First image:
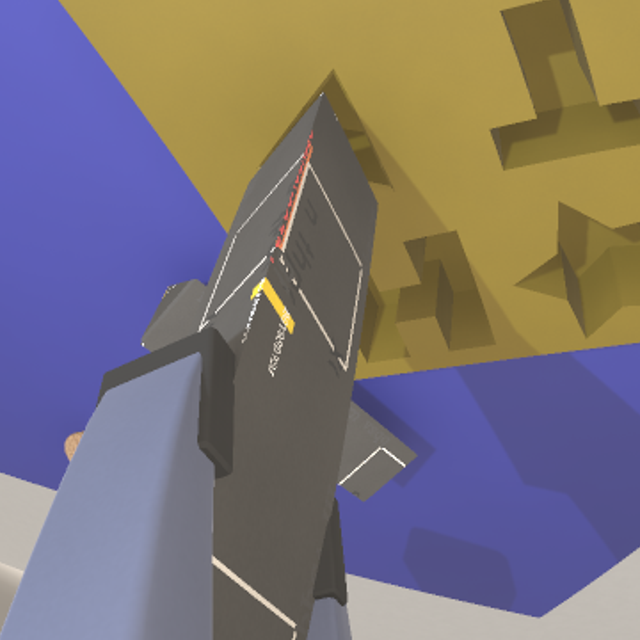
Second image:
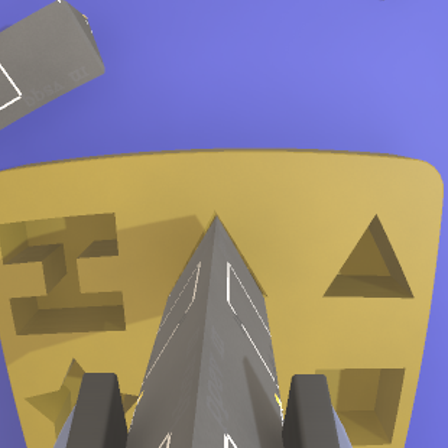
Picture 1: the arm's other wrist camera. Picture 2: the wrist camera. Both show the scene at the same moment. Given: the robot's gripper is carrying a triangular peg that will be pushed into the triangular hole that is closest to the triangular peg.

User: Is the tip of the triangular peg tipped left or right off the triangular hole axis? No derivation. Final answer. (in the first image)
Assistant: Left

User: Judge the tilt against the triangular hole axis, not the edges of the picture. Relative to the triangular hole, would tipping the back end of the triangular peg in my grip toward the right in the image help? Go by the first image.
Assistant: No

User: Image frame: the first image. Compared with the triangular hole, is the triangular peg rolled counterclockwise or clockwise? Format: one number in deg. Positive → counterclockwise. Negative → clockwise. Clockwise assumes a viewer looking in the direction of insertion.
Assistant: -1.9

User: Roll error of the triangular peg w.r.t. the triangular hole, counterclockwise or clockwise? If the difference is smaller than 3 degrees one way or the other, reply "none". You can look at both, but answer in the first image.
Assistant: none

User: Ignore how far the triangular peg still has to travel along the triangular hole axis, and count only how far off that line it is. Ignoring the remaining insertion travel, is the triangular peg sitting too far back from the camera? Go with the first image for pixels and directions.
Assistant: Yes.

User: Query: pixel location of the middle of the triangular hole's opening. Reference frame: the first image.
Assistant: (328, 144)

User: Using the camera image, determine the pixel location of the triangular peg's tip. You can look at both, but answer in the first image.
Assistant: (317, 158)

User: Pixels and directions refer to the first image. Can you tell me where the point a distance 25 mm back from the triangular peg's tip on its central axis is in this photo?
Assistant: (302, 212)

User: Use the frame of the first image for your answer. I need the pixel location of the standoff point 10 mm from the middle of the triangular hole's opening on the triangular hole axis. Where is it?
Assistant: (321, 162)

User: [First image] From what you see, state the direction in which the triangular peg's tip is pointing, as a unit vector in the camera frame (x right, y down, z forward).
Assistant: [0.24, -0.81, 0.53]

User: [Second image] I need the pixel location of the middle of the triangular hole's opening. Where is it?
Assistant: (216, 269)

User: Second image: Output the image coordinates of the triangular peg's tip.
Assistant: (216, 270)

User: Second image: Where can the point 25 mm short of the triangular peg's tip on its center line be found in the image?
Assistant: (214, 294)

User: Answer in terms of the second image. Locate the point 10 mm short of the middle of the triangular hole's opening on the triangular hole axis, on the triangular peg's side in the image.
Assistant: (216, 277)

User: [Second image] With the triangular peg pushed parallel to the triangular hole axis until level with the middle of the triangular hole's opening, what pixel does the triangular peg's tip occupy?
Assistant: (216, 265)

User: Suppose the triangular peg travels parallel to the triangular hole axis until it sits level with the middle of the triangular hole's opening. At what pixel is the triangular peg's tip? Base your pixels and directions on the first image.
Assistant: (321, 146)

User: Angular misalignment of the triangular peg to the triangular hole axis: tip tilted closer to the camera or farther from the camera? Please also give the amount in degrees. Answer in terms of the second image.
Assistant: 2.1 degrees closer

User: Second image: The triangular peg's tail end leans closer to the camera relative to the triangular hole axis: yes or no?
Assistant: No
